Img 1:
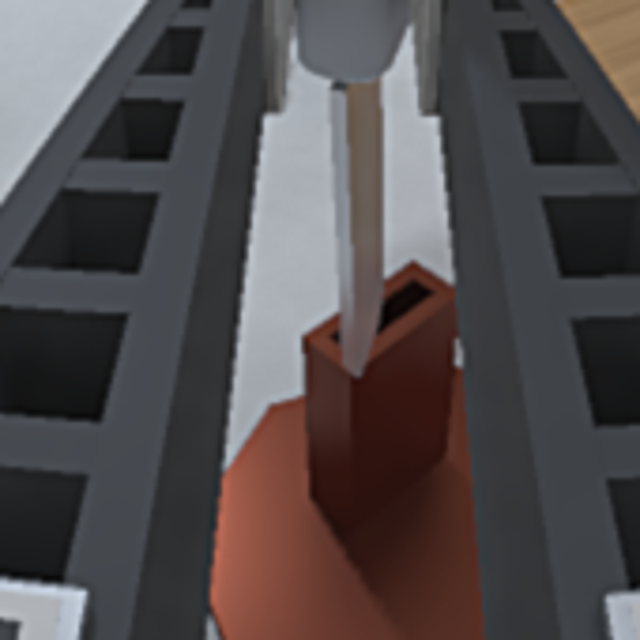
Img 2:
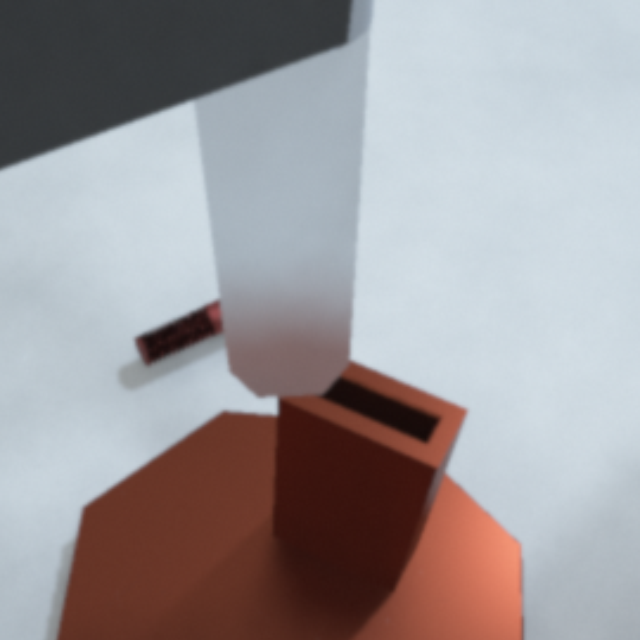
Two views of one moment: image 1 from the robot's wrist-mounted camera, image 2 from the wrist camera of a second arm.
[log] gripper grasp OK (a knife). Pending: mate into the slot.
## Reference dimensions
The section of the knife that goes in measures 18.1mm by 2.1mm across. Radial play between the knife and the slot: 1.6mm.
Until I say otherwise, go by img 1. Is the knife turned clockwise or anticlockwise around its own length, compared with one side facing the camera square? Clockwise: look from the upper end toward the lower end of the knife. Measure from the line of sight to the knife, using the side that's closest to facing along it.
Clockwise
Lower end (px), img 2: [289, 393]
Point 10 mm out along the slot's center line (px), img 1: [385, 273]
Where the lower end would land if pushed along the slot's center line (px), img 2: [289, 407]
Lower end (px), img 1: [365, 353]
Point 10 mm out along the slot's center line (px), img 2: [380, 365]
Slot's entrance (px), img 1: [383, 313]
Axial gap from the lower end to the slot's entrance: 4 mm
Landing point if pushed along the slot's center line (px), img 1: [365, 368]

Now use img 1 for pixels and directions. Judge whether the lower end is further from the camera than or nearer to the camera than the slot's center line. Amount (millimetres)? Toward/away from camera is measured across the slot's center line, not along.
13 mm nearer

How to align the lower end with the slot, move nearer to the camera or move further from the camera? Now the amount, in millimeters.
13 mm further
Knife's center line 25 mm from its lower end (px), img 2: [286, 283]

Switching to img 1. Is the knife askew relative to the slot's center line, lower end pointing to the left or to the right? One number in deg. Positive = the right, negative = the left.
1.4

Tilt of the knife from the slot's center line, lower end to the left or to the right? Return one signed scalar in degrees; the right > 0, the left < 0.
1.4

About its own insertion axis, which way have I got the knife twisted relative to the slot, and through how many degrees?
Counterclockwise, through 30.0 degrees.

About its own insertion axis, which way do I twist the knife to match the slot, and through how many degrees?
Clockwise, through 30.0 degrees.
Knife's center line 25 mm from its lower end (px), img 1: [362, 248]

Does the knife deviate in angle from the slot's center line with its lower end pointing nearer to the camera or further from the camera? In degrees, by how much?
2.9° further

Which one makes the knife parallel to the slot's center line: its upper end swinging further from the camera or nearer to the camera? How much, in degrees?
2.9° further

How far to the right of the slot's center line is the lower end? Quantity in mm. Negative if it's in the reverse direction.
-3

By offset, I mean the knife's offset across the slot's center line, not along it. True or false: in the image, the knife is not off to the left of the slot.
False
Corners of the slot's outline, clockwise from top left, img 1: [329, 336], [414, 277], [435, 291], [351, 352]
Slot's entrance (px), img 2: [372, 403]
